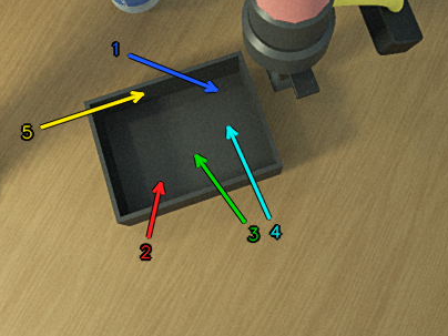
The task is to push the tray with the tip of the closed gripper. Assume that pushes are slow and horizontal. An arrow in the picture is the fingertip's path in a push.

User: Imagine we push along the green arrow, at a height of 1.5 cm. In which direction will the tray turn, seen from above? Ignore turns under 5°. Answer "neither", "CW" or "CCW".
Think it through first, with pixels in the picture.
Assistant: The push goes from [244, 221] to [196, 156].
In the picture, it goes mostly up.
The center of mass is at [185, 140].
The push's line passes through the center of mass.
Pushing up, through the center of mass, slides it with almost no turn.
Answer: neither
